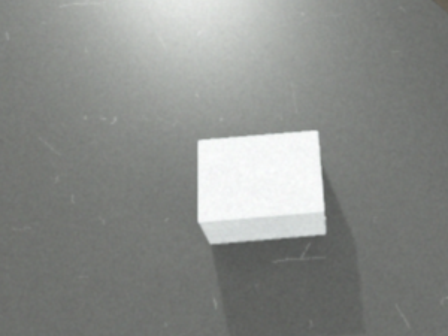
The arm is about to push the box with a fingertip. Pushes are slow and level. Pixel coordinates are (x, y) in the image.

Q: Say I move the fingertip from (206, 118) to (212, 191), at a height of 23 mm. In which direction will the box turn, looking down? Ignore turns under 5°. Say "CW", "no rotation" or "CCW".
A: CCW
